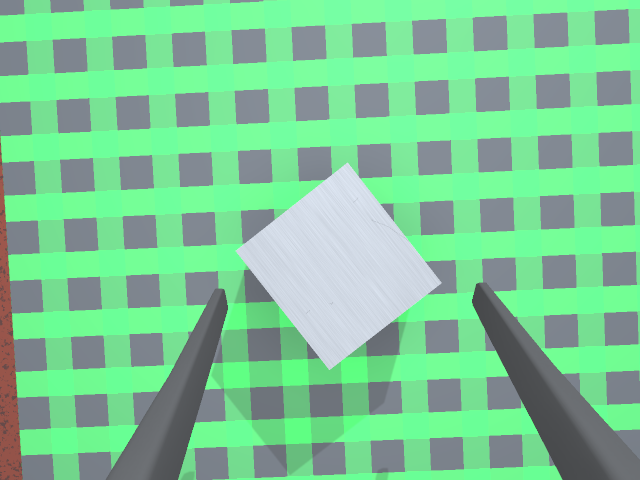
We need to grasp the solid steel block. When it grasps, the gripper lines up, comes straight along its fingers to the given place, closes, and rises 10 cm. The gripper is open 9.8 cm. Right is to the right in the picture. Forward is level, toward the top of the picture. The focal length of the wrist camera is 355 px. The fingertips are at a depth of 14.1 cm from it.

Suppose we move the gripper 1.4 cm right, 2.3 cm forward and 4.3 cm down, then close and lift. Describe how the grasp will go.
A finger hits the solid steel block on the way in.

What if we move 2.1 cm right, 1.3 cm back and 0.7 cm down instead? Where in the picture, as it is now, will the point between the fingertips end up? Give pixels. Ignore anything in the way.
(398, 323)

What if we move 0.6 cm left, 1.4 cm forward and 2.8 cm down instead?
(333, 256)
